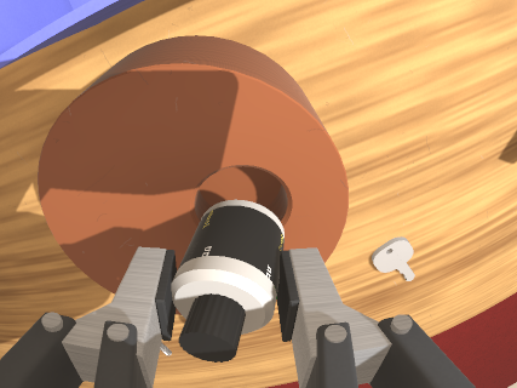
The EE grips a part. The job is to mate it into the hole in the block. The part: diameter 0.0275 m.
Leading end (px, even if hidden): (242, 230)
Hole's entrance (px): (241, 208)
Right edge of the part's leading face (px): (279, 232)
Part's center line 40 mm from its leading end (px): (212, 331)
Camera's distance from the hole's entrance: 11.4 cm
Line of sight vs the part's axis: 41°
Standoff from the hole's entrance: 2.6 mm
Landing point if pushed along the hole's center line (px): (242, 225)
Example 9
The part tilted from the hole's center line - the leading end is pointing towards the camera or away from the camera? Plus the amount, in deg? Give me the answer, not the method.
Away, 1°
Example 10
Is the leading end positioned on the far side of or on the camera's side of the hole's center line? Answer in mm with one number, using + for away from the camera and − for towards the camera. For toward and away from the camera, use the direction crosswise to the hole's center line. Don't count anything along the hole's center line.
7.1
